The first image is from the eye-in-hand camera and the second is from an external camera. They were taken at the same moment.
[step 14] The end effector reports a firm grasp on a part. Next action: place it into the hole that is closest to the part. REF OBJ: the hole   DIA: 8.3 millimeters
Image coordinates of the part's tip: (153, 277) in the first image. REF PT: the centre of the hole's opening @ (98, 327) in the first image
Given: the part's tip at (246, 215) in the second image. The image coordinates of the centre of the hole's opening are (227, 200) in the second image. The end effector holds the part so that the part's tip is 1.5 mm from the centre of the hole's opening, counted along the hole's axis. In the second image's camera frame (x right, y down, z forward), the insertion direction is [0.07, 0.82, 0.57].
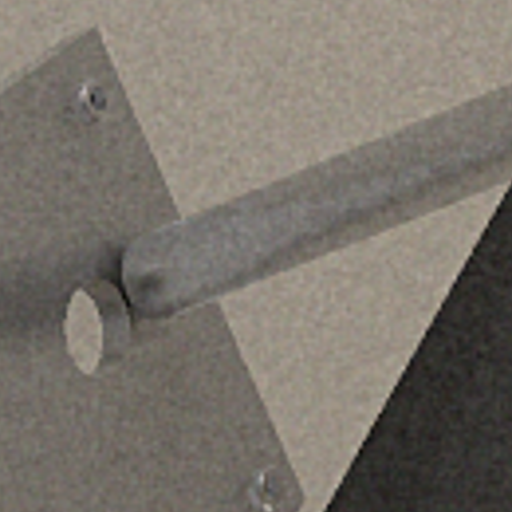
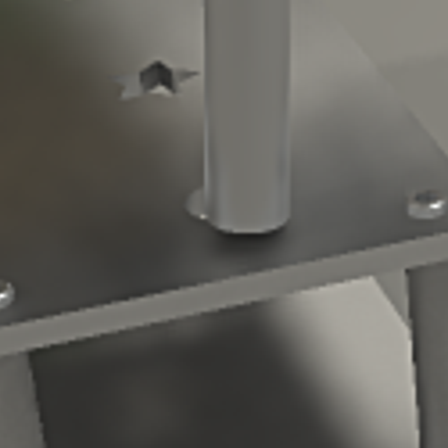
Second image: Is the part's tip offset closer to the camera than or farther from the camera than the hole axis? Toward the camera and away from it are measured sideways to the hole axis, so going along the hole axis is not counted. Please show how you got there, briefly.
The second image: tip at (246, 215), hole at (227, 200)
The first image: tip at (153, 277), hole at (98, 327)
Let g be the gap along the axis, d the offset away from the second image's camera, and s the offset to the right in the second image
s ≈ 1.6 mm
In the second image it looks -1.6 mm out along the axis: 0.9 g + 0.44 d = -1.6
In the first image it looks 5.0 mm out along the axis: 0.79 g - 0.59 d - 0.13 s = 5.0
Solving: g = 1.5 mm, d = -6.8 mm
Answer: Closer
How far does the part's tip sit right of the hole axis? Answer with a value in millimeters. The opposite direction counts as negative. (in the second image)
1.6
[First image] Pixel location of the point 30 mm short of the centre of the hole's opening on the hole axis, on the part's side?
(407, 243)
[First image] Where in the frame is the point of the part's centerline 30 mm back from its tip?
(432, 164)
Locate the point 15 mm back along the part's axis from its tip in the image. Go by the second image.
(246, 65)
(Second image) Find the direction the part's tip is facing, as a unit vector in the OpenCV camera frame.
[-0.04, 0.85, 0.53]
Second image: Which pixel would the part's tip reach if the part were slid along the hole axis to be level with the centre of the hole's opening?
(248, 229)
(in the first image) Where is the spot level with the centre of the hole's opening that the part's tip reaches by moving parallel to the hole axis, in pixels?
(139, 281)
